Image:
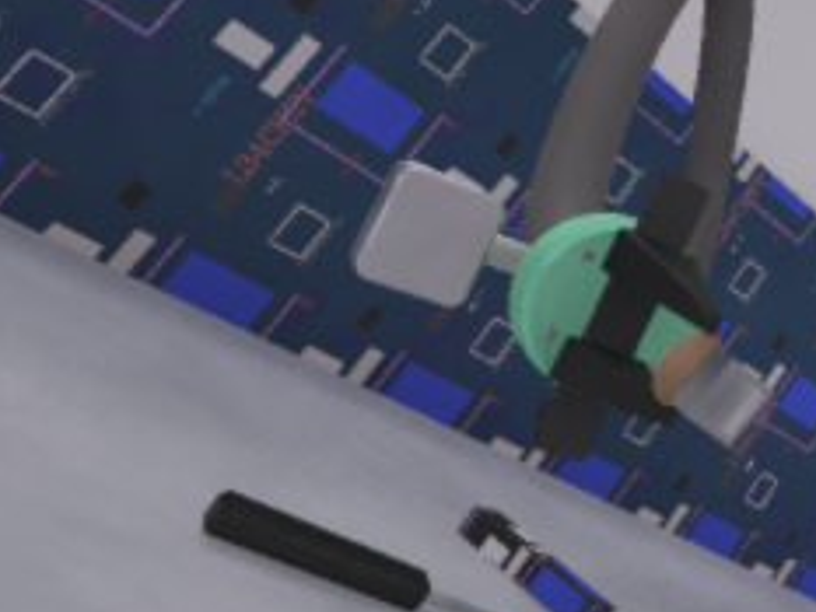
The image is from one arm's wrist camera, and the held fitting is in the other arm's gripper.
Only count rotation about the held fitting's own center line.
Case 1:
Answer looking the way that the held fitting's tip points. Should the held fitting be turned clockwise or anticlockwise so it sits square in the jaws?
Clockwise
